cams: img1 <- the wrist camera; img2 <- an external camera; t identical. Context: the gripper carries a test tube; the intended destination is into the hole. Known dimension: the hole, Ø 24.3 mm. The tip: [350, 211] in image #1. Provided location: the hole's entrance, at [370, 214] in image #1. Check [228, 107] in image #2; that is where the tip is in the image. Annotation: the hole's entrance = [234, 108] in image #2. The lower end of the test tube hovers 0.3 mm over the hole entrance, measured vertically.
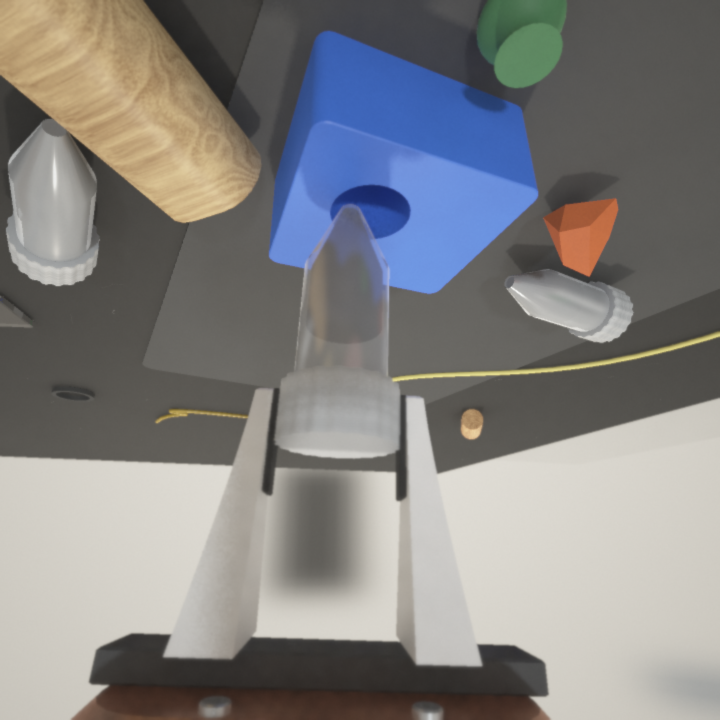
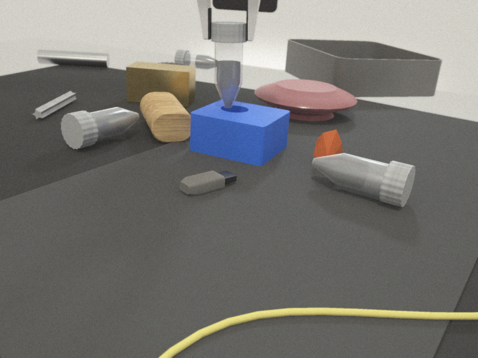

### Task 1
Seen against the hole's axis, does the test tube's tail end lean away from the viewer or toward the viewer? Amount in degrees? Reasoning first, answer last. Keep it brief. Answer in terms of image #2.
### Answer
If it were straight, the test tube would be seen about 76° from end-on
It's seen about 77° from end-on
Its tail end leans 77 - 76 = 1° away from the viewer, so its tip points toward the viewer
So: 1 degree away
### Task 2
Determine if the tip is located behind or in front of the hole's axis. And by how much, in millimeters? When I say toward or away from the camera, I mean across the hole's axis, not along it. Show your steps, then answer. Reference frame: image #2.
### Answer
Image #2: tip at [228, 107], hole at [234, 108]
Image #1: tip at [350, 211], hole at [370, 214]
Let g be the gap along the axis, d the offset away from image #2's camera, and s the offset to the right in image #2
s ≈ -5.8 mm
In image #2 it looks 0.8 mm out along the axis: 0.97 g + 0.25 d = 0.8
In image #1 it looks -1.1 mm out along the axis: 0.77 g - 0.64 d - 0.02 s = -1.1
Solving: g = 0.3 mm, d = 2.2 mm
So: 2.2 mm behind
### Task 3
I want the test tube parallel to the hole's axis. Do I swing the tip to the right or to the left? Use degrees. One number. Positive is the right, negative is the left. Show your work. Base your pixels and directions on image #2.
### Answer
Tip at [228, 107]
50 mm back along its center line: [228, 48]
If it were straight, that would be at [231, 48]
The difference has a component of 2.5 px to the left
At about 1.21 px/mm, that's 2.5 / 1.21 = 2.1 mm
Its tail end leans asin(2.1 / 50) = 2° that way, so its tip points to the right
So: -2
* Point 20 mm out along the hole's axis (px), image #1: [371, 271]
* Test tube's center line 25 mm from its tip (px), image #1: [346, 282]
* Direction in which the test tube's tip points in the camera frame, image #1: [0.04, -0.92, 0.39]
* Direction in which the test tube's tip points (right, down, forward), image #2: [-0.02, 0.93, 0.36]
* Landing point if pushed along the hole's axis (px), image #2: [228, 107]
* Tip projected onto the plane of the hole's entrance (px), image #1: [350, 210]
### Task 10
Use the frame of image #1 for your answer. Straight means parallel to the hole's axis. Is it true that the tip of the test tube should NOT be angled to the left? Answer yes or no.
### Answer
no
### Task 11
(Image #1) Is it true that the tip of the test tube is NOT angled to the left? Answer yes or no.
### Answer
yes
